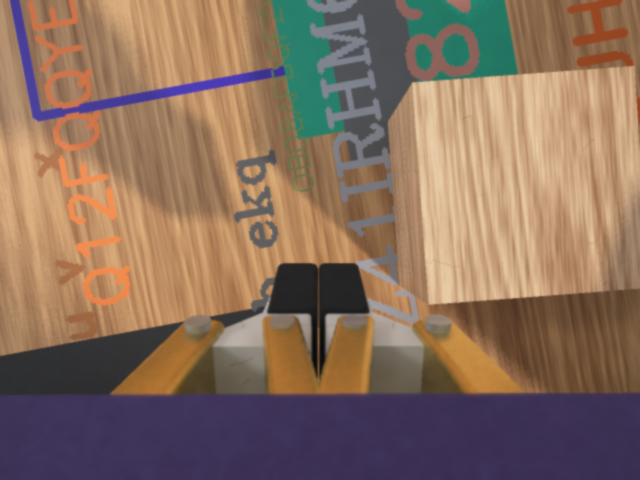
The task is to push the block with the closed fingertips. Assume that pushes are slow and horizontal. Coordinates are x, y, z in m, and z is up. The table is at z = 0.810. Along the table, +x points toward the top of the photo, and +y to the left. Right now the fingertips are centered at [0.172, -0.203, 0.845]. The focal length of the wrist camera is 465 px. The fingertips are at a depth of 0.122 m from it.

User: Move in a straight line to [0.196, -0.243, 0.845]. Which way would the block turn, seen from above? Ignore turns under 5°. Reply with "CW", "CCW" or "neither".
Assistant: neither

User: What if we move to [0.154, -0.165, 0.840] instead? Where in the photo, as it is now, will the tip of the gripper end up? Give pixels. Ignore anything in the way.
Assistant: [180, 371]
